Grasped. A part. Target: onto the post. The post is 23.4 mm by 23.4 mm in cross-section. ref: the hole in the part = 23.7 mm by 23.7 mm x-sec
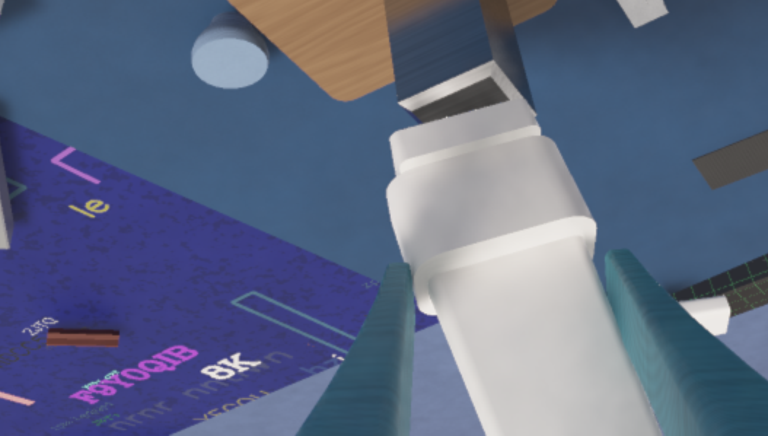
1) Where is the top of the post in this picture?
[470, 116]
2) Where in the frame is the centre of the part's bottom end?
[461, 157]
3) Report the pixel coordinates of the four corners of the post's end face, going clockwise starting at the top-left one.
[411, 111], [490, 75], [527, 121], [451, 152]
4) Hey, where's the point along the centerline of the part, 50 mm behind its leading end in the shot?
[545, 365]
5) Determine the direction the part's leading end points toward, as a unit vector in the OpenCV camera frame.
[-0.24, -0.70, 0.68]
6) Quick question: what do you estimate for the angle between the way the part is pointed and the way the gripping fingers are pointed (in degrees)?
39.6°
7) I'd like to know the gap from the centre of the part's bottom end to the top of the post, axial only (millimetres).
8.7 mm
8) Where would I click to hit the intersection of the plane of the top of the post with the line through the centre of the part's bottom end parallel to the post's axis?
[455, 126]
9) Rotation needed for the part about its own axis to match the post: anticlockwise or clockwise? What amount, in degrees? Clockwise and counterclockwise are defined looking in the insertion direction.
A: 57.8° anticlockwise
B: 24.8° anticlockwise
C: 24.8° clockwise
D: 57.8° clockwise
B
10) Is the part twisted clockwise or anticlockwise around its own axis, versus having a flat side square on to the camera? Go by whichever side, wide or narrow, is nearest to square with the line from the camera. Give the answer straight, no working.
Clockwise
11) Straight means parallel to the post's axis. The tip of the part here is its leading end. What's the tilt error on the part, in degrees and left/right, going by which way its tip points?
9.2° left
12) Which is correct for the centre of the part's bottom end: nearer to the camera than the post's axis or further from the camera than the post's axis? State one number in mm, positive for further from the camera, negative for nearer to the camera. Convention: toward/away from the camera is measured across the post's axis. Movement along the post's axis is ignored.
2.7
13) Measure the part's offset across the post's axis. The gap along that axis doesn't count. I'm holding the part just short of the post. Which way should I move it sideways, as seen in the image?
Right.
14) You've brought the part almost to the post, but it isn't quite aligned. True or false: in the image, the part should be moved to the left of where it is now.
False
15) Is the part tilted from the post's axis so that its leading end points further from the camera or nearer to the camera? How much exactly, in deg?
Further, 2.0°
